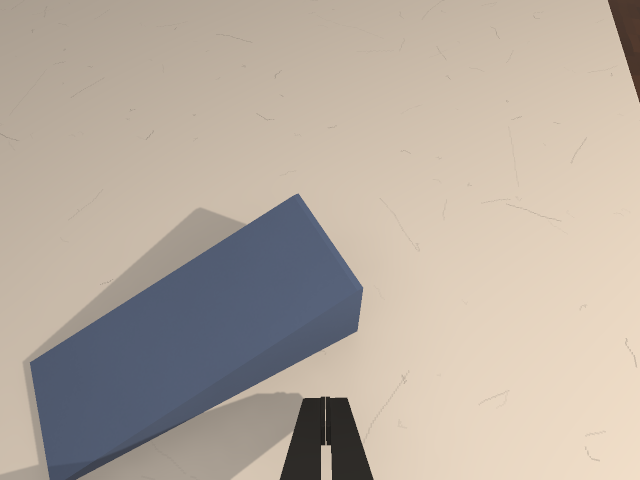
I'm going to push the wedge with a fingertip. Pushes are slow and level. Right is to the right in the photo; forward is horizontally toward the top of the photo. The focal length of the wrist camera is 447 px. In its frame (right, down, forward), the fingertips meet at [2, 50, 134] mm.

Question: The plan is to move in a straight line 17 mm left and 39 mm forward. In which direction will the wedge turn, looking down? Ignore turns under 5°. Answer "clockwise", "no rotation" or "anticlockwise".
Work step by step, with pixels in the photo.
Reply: The push goes from [325, 405] to [277, 291].
In the photo, it goes mostly up.
The center of mass is at [231, 316].
The push's line passes right of the center of mass.
Pushing up, right of the center of mass, turns it counterclockwise.
Answer: anticlockwise

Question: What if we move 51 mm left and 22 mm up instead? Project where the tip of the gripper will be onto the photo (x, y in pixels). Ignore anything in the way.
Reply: [129, 383]
